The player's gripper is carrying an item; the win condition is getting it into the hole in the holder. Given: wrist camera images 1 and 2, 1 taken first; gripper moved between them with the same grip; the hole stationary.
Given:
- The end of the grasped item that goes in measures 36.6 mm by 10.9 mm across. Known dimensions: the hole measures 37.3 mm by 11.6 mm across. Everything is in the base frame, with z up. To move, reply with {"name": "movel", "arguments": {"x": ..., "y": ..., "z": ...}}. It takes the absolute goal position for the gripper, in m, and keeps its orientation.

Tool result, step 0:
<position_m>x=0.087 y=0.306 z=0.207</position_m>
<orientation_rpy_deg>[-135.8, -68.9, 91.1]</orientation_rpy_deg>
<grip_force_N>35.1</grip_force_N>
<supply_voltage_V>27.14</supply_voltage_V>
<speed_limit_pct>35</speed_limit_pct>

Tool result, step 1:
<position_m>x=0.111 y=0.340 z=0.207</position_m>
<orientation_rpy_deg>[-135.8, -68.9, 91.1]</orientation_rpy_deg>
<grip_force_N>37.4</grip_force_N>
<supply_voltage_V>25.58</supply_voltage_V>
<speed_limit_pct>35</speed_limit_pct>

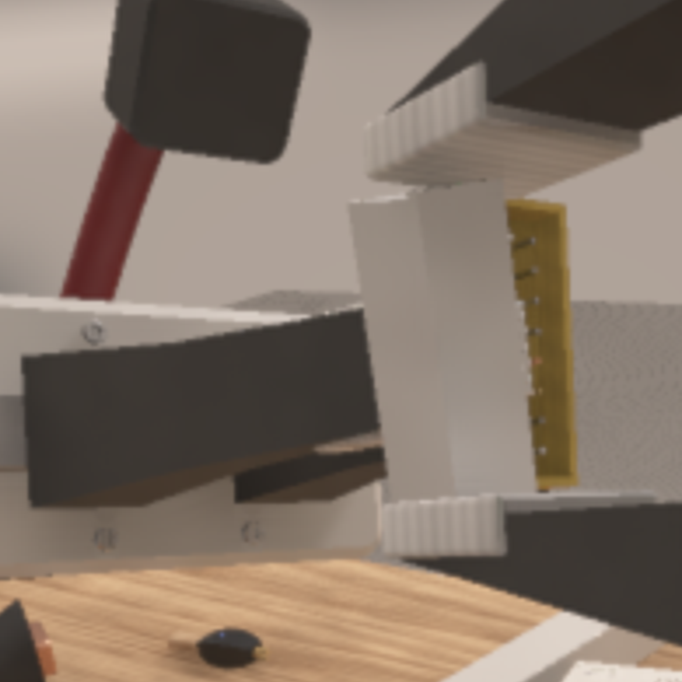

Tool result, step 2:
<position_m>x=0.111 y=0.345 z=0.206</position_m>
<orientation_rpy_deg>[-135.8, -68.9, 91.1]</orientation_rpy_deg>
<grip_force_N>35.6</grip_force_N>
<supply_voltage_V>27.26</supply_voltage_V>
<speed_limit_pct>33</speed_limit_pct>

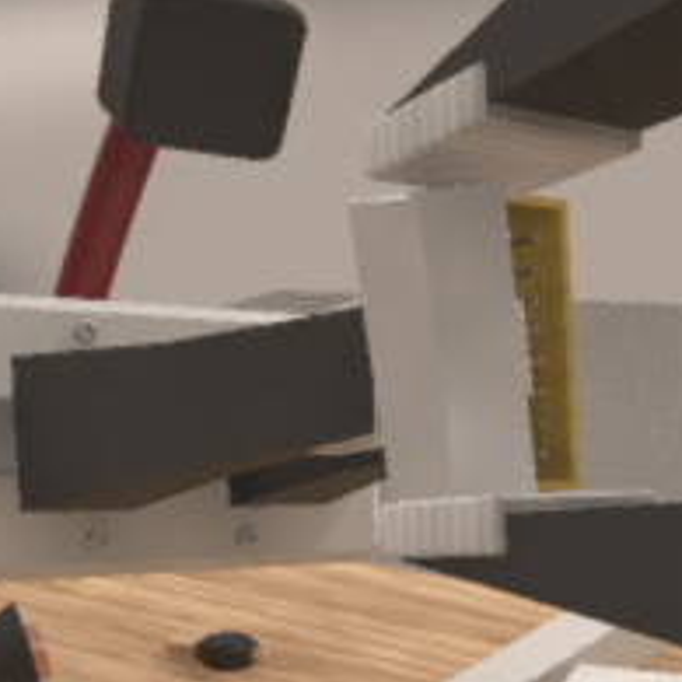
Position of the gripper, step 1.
x=0.111 y=0.340 z=0.207
